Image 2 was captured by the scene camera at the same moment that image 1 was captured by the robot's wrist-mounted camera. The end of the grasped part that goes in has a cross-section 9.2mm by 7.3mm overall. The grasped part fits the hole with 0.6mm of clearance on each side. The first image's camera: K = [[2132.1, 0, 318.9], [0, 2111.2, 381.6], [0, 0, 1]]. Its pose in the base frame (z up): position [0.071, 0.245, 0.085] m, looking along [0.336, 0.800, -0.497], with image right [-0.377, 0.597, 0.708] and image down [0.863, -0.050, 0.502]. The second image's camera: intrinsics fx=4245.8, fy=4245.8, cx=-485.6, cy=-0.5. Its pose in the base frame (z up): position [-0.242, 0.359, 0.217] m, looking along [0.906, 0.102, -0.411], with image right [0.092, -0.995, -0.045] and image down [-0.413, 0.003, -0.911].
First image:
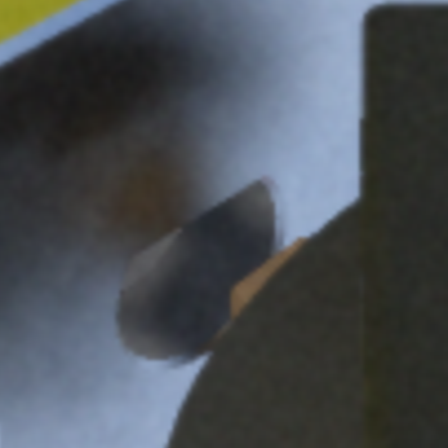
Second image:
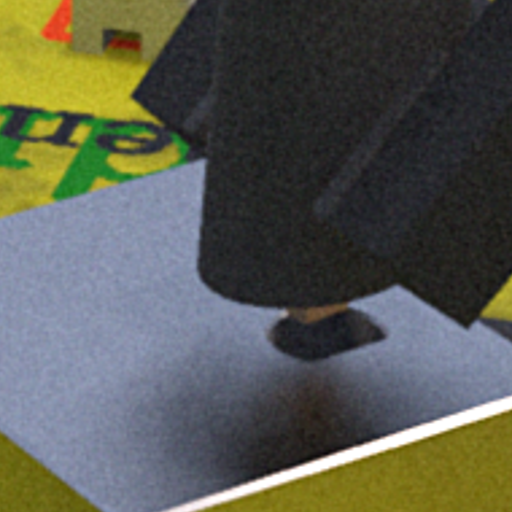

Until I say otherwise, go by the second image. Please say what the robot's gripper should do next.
Tilt the grasped part's tail end 3° left and 4° away from the camera, pivoting on its tip. Turn it 5° clockwise, as seen from its tail end. Shift the grasped part 0.12 cm right and 0.10 cm away from the camera. Then slide it straight in.
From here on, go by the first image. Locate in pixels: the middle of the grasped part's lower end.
[271, 285]
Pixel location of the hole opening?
[203, 271]
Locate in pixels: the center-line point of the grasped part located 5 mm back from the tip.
[346, 329]
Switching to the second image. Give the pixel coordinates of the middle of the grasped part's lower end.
[315, 308]
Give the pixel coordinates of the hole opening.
[327, 333]
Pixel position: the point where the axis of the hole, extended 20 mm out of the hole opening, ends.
[334, 136]
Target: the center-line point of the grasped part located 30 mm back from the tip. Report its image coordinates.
[344, 19]
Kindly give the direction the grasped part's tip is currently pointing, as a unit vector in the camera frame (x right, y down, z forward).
[0.00, 0.88, 0.48]
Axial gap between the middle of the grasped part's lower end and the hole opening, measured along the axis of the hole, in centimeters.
0.31 cm
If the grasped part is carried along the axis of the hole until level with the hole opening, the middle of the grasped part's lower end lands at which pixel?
[314, 338]
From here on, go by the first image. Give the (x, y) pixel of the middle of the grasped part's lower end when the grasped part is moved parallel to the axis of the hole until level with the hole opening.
[226, 255]
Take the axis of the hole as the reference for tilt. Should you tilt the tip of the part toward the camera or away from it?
toward
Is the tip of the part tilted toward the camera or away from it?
away
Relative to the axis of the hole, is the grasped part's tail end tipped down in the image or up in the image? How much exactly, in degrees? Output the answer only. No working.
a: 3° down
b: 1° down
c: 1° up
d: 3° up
d
